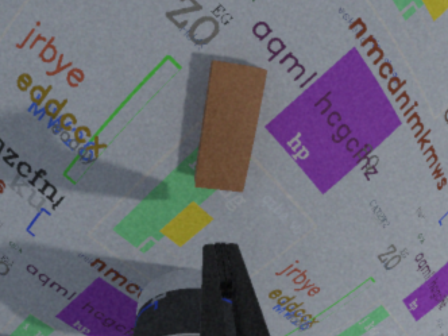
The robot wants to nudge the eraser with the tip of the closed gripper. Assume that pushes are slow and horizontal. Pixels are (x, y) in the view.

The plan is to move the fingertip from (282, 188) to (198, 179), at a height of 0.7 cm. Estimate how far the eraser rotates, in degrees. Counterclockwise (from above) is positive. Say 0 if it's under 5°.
-40
